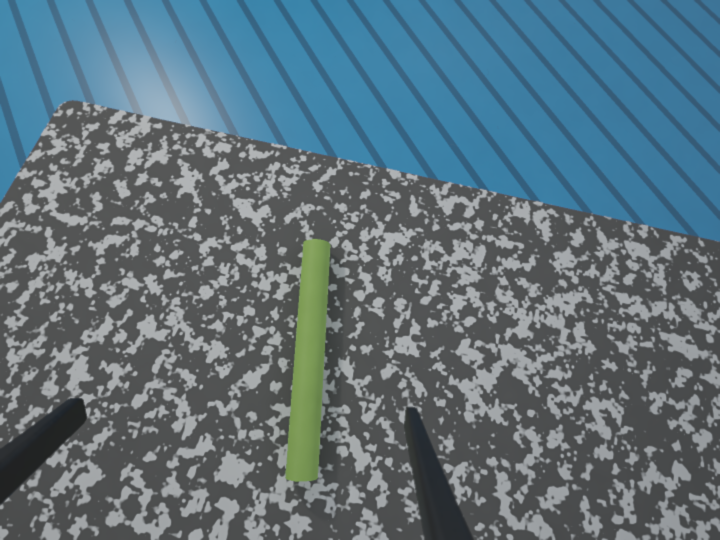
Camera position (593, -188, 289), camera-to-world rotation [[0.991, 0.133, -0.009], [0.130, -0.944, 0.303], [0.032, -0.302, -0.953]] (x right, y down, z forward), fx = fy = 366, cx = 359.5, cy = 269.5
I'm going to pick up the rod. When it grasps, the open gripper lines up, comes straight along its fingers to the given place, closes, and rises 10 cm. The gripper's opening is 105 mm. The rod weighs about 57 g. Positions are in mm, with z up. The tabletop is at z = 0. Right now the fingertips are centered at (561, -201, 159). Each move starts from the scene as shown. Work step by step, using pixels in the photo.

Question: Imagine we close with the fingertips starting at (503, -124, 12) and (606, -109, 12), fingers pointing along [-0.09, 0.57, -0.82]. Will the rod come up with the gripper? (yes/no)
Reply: Open fingertips: (244, 285) and (379, 283)
Their height above the table: 12 mm
Way in: clear.
The fingers overlap it by 16 mm from their tips.
Width at the pads: 21 mm
Once gripped, the pads press on it head-on.
Weight: about 57 g
Center of mass: (310, 349)
The pads can hold that.
Answer: yes

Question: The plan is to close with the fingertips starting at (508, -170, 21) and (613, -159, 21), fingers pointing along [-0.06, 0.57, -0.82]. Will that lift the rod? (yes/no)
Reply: Open fingertips: (234, 344) and (380, 348)
Their height above the table: 21 mm
Way in: clear.
The fingers overlap it by 5 mm from their tips.
They meet a corner or a slope.
That's too steep for friction to hold.
Answer: no

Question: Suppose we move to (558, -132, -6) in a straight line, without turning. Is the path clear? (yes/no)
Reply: Path of the gripper's tip: (246, 412) to (315, 308)
Height above the table: 159 mm to -6 mm
After 169 mm, a finger hits the table at (245, 313).
Answer: no

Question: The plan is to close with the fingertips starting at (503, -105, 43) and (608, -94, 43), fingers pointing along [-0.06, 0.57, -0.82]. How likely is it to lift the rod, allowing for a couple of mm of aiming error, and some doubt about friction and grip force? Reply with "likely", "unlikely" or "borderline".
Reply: Open fingertips: (239, 248) and (386, 253)
Their height above the table: 43 mm
Way in: clear.
Between the pads: nothing. They close 22 mm short of it.
Answer: unlikely

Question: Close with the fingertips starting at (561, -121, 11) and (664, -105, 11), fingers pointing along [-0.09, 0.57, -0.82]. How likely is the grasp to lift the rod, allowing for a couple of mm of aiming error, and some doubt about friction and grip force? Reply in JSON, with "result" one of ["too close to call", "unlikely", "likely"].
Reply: Open fingertips: (319, 290) and (452, 289)
Their height above the table: 11 mm
Way in: a finger hits the rod at (314, 302).
Answer: {"result": "unlikely"}

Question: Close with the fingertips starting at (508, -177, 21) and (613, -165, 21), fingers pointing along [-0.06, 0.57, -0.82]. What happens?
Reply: Open fingertips: (232, 352) and (380, 356)
Their height above the table: 21 mm
Way in: clear.
The fingers overlap it by 4 mm from their tips.
They meet a corner or a slope.
That's too steep for friction to hold.
Answer: It slips out of the fingers as they lift.
